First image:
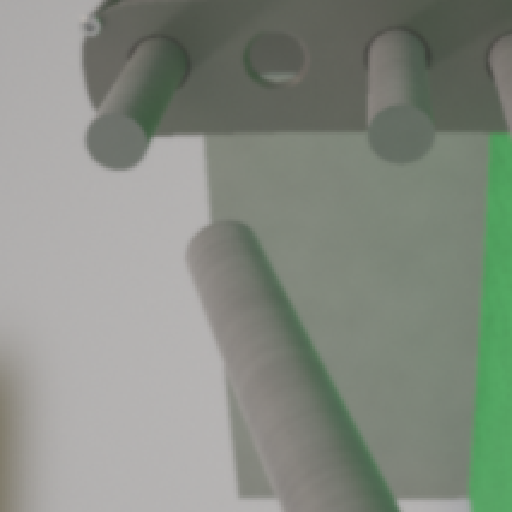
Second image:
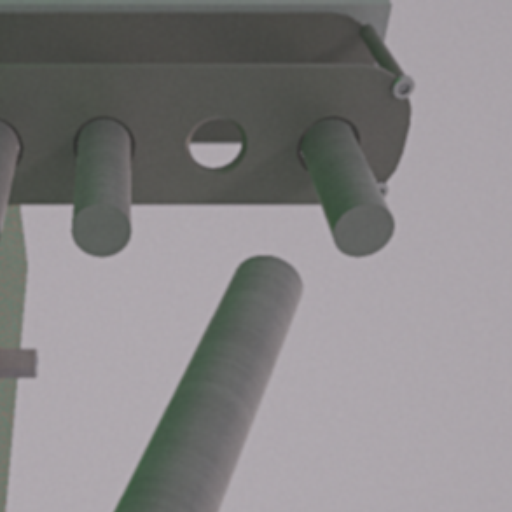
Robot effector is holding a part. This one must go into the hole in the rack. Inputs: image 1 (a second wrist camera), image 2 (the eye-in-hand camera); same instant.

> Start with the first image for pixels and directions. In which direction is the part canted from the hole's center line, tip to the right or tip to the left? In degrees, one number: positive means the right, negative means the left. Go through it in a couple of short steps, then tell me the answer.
Tip at (222, 253)
50 mm back along its center line: (289, 400)
If it were straight, that would be at (184, 417)
The difference has a component of 98.1 px to the right
At about 5.75 px/mm, that's 98.1 / 5.75 = 17.1 mm
Its rear end leans asin(17.1 / 50) = 20° that way, so its tip points to the left
=> -20
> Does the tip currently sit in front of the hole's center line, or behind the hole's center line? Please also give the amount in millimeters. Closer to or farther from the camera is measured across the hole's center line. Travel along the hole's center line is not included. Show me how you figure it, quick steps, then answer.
The first image: tip at (222, 253), hole at (276, 59)
The second image: tip at (267, 286), hole at (216, 146)
Let g be the gap along the axis, d the offset away from the first image's camera, and s the offset to the right in the first image
s ≈ -0.6 mm
In the first image it looks 43.1 mm out along the axis: 0.38 g + 0.92 d = 43.1
In the second image it looks 32.6 mm out along the axis: 0.43 g - 0.76 d - 0.48 s = 32.6
Solving: g = 91.3 mm, d = 9.1 mm
=> 9.1 mm behind
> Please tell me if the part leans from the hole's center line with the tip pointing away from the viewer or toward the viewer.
Away
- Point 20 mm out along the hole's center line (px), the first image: (268, 85)
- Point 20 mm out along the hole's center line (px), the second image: (222, 176)
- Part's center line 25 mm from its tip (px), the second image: (238, 351)
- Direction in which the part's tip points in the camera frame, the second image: [0.36, -0.66, 0.66]
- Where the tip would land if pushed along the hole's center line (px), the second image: (229, 120)
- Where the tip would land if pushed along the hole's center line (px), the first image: (266, 85)
